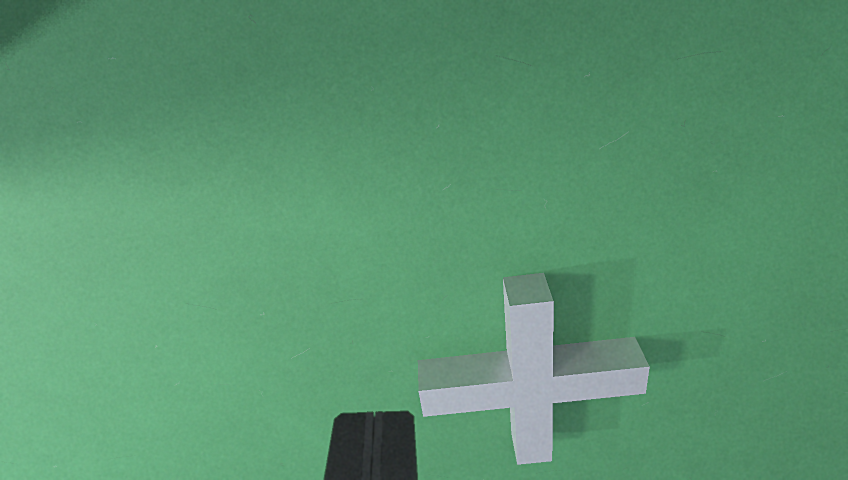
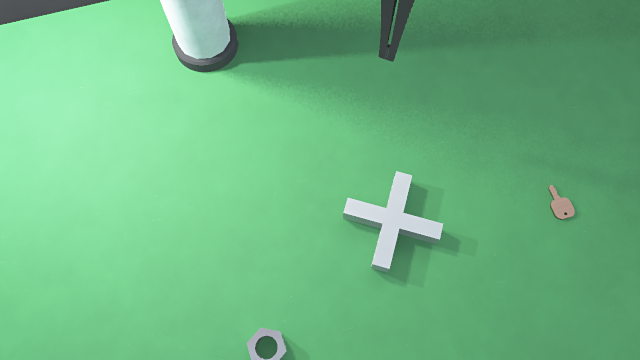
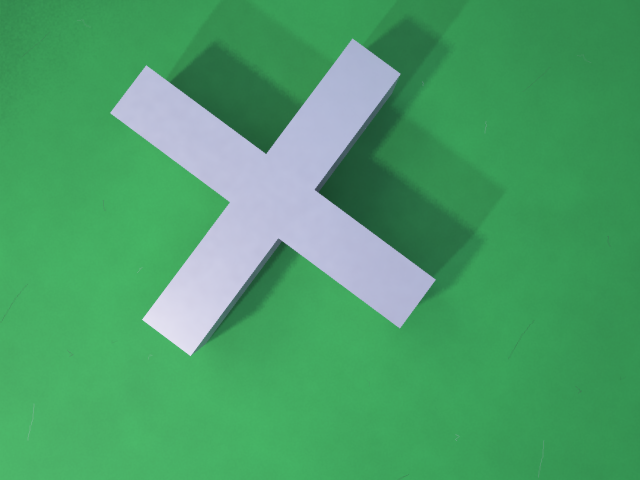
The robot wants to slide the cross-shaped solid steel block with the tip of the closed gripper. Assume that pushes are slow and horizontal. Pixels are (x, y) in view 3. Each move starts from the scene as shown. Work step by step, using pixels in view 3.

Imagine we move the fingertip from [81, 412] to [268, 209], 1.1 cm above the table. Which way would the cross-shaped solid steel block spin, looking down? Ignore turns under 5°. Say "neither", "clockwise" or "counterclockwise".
Center of mass: [275, 199]
Looking along the push, its line passes 0.1 cm right of the center of mass.
That leaves almost no lever to turn it.
Answer: neither

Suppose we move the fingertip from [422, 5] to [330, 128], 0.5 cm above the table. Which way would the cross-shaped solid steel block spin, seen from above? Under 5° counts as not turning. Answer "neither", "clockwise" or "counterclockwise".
Center of mass: [275, 199]
The line of the push goes through the center of mass.
That leaves almost no lever to turn it.
Answer: neither
